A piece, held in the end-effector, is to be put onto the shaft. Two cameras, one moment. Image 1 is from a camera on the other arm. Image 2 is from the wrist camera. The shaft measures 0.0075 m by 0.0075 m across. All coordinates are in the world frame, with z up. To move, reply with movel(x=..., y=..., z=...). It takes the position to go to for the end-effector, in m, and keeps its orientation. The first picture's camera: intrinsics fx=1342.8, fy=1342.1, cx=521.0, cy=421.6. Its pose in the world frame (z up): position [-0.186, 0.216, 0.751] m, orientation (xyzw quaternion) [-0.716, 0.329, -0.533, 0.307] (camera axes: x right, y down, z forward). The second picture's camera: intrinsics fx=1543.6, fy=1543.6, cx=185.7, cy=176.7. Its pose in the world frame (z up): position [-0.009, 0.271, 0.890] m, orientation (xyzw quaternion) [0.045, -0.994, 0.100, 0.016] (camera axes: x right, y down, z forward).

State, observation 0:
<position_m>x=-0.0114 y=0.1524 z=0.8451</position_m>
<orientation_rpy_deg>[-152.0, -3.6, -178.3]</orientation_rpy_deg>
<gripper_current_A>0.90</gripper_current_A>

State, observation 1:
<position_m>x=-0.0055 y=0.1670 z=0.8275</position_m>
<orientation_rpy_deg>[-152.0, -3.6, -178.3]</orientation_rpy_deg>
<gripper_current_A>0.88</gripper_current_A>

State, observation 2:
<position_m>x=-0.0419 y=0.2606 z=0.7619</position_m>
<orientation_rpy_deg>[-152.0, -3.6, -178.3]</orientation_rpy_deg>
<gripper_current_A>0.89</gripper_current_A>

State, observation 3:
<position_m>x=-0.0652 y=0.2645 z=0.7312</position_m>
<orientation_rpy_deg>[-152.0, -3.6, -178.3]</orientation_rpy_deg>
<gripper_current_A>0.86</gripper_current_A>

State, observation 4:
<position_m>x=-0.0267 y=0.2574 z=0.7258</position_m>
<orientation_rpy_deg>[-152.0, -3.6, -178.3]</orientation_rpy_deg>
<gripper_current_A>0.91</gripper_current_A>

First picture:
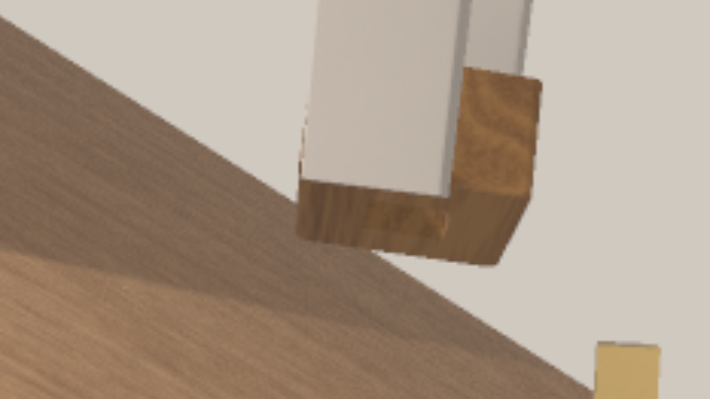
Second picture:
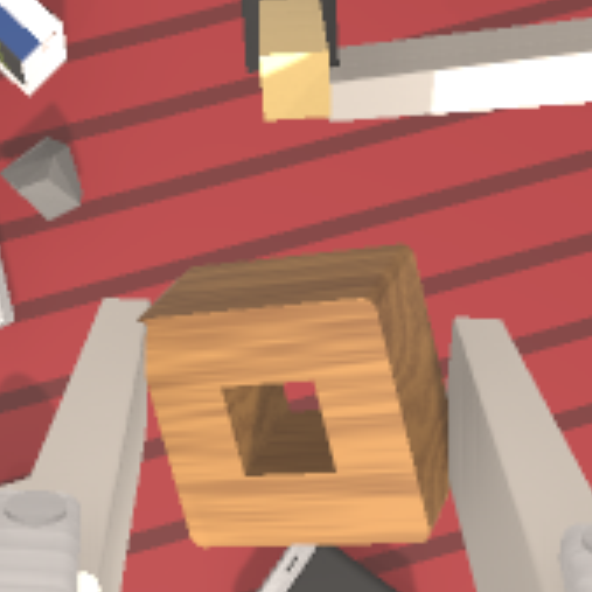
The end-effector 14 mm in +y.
movel(x=-0.0267, y=0.2714, z=0.7258)
